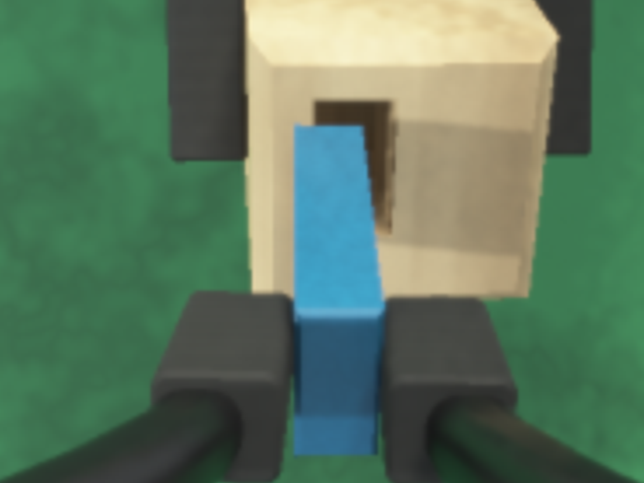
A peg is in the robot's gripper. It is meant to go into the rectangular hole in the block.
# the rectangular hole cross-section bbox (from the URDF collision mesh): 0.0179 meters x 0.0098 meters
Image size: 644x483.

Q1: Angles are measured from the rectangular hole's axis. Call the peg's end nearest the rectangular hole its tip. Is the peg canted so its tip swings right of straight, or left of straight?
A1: Right
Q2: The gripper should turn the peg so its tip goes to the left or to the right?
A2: So the tip goes to the left.
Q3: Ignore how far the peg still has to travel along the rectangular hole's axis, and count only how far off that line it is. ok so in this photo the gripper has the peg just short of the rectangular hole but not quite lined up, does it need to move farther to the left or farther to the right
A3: farther to the right
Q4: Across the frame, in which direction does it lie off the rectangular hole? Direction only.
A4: left
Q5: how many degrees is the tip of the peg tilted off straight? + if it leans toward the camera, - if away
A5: -2°
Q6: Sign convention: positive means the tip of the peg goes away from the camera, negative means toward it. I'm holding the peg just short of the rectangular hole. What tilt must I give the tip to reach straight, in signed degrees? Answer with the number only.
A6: -2
